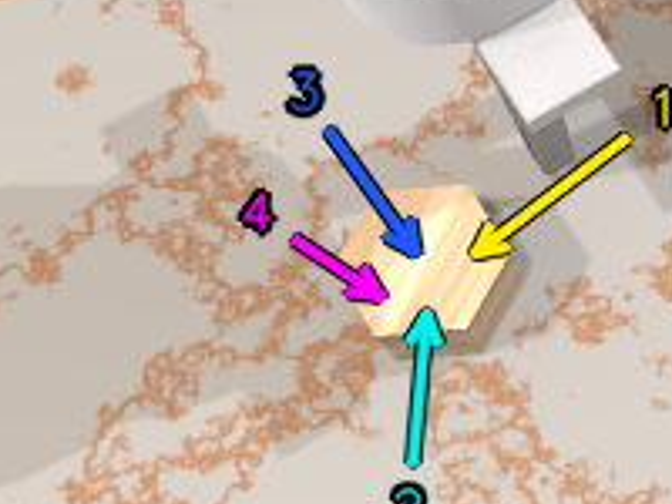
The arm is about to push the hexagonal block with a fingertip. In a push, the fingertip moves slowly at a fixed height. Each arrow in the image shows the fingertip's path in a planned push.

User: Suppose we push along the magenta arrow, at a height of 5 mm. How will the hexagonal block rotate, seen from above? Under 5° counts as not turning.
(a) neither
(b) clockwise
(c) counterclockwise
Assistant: c
